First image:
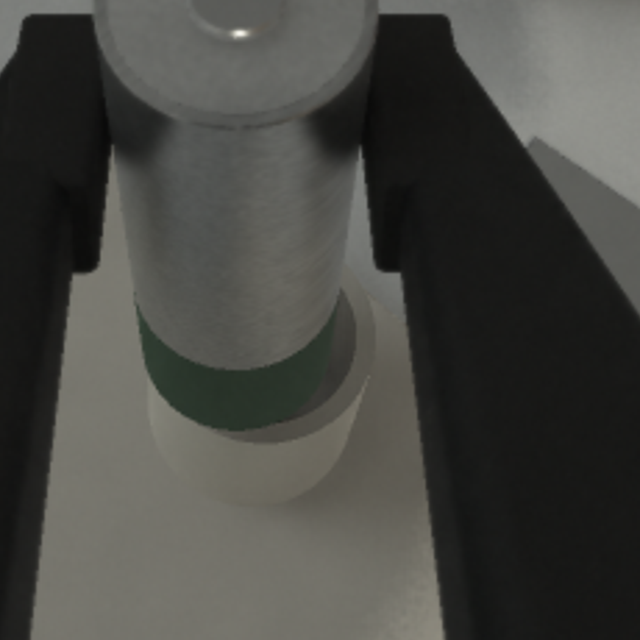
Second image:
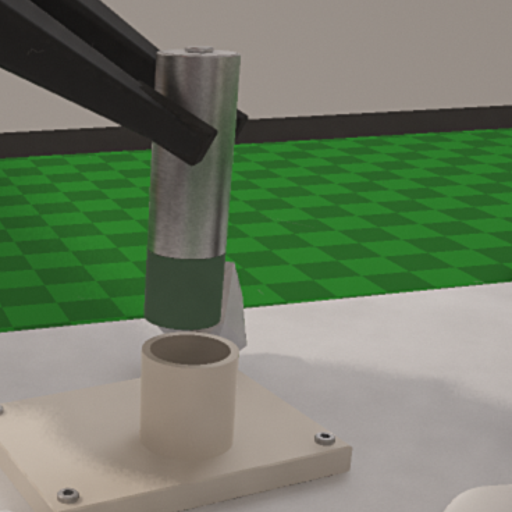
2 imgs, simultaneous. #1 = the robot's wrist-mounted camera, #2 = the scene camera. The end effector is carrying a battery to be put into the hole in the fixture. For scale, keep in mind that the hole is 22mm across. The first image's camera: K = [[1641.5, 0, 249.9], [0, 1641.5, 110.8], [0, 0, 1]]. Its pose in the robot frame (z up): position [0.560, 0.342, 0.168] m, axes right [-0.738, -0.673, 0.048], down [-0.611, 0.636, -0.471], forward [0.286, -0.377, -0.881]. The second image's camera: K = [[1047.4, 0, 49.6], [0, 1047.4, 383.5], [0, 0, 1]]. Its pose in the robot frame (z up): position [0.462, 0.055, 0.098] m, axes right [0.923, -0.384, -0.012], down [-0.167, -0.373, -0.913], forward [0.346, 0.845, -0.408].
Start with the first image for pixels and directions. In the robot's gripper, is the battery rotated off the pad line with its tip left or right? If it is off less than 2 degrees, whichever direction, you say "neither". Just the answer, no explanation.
neither
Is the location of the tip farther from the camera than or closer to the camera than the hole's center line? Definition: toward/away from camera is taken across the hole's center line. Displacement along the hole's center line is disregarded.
closer
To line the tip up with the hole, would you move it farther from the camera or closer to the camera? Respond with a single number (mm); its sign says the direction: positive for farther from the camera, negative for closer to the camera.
4.1
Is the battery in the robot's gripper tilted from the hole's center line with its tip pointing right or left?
right
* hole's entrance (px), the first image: x=262, y=331
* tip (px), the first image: x=236, y=340
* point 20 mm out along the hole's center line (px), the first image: x=272, y=264
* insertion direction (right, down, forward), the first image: [-0.05, 0.47, 0.88]
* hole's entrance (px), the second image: x=190, y=349
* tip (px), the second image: x=181, y=318
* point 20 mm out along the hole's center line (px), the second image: x=193, y=279
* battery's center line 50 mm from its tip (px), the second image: x=193, y=133
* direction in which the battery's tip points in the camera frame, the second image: [-0.01, 0.93, 0.38]
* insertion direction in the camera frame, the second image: [0.01, 0.91, 0.41]
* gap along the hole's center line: 7.3 mm
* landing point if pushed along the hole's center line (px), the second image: x=180, y=343
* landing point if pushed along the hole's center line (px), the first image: x=234, y=362
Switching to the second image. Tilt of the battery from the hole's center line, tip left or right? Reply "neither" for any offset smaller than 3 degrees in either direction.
neither
